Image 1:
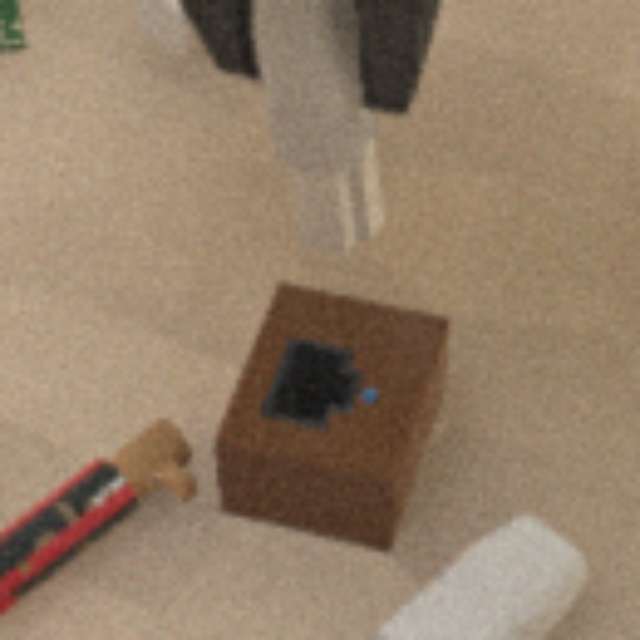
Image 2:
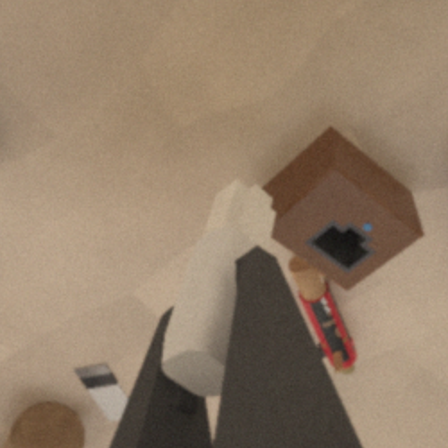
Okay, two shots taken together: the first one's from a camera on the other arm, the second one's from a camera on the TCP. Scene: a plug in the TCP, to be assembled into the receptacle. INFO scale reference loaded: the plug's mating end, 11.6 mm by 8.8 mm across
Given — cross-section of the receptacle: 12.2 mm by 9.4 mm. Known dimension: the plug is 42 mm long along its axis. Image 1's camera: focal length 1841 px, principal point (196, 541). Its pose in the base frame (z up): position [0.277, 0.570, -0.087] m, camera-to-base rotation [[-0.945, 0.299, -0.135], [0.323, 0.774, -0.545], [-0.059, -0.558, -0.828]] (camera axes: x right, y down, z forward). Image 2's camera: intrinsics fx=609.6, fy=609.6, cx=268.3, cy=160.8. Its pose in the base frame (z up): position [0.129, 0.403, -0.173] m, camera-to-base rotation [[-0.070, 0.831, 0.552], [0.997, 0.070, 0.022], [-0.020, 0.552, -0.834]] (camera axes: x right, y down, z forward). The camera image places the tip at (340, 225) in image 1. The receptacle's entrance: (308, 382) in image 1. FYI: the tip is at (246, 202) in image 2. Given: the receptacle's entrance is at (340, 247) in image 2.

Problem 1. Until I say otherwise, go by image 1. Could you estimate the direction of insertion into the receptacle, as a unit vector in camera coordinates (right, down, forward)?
[0.06, 0.56, 0.83]

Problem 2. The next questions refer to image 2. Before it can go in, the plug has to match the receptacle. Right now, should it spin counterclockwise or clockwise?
counterclockwise

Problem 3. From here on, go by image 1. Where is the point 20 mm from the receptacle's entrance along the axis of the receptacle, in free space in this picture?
(306, 282)

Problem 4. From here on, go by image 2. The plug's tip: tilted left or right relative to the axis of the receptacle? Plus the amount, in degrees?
right, 8 degrees

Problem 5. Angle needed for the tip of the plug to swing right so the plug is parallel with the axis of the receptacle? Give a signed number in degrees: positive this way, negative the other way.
-8

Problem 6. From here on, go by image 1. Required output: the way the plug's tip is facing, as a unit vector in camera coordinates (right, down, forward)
[0.17, 0.62, 0.76]

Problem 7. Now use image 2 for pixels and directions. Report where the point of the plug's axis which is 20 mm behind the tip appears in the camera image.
(228, 271)

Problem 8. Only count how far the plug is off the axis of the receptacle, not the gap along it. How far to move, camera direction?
15.9 mm away from the camera.

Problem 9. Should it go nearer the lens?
No

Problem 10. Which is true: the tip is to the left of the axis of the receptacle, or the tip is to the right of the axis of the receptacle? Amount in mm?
left, 20.8 mm

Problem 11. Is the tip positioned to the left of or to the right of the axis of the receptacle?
left

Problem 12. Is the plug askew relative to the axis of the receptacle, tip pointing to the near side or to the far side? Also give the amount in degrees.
near side, 4 degrees

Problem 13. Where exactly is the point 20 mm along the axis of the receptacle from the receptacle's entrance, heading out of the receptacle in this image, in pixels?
(348, 312)

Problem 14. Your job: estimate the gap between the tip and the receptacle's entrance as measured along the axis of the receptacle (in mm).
2.9 mm

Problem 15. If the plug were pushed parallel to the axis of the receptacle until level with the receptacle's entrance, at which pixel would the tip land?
(247, 194)

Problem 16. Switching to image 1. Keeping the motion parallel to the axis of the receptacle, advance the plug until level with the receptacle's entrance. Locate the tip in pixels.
(340, 240)

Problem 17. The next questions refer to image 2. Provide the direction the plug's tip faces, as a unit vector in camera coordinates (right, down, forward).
[0.15, -0.60, 0.78]
